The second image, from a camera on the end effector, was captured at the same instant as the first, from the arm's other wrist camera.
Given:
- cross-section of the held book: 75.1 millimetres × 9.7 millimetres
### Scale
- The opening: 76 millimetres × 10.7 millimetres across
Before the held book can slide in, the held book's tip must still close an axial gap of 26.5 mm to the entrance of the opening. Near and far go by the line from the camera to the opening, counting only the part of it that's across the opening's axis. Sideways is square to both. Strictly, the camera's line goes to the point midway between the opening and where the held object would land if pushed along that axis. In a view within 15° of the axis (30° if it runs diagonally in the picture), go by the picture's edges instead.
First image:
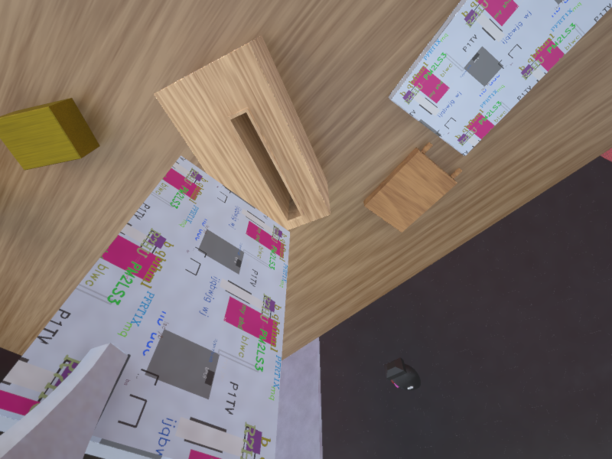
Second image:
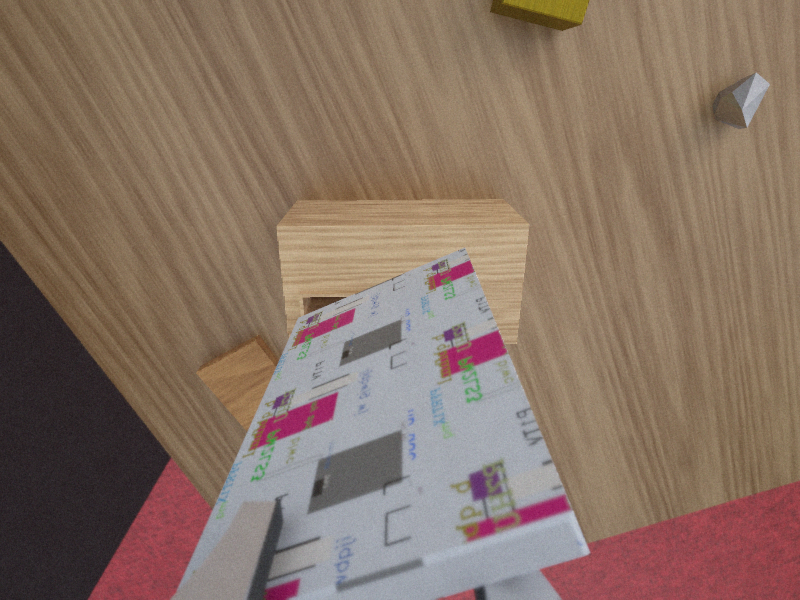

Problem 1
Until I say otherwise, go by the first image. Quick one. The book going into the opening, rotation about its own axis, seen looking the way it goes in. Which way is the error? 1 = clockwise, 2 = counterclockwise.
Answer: 2

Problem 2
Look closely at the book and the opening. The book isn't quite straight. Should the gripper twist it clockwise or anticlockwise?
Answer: clockwise

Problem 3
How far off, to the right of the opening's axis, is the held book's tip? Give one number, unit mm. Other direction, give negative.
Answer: -13.8

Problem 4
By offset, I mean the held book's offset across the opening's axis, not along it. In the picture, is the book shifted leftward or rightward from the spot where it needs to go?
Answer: It's shifted leftward.

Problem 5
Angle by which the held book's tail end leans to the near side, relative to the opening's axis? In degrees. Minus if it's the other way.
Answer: -1.0

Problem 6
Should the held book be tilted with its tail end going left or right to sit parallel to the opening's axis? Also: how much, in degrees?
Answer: 0.9 degrees left

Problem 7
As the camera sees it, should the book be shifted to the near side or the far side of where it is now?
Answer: the near side

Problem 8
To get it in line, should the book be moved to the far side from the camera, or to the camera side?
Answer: To the camera side, 12.3 mm.

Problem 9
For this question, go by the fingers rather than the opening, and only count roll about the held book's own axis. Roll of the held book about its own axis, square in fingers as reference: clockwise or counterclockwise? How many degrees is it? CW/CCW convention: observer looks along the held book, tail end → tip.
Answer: 24.2 degrees counterclockwise
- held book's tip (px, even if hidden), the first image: [235, 201]
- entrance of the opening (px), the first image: [268, 171]
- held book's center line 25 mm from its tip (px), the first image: [226, 226]
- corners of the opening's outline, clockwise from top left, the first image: [230, 119], [246, 112], [301, 215], [287, 220]
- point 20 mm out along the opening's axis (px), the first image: [265, 186]
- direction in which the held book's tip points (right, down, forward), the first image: [0.00, -0.58, 0.81]
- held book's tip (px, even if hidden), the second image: [384, 293]
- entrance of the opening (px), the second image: [383, 306]
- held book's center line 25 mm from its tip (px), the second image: [381, 320]
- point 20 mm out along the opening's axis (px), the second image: [382, 325]
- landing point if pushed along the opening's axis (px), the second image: [384, 270]
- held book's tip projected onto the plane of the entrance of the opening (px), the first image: [243, 181]

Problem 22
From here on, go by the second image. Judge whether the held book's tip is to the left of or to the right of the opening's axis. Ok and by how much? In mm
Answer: 0.3 mm right

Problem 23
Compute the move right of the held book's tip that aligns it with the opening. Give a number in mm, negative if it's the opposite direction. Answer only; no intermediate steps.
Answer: -0.3
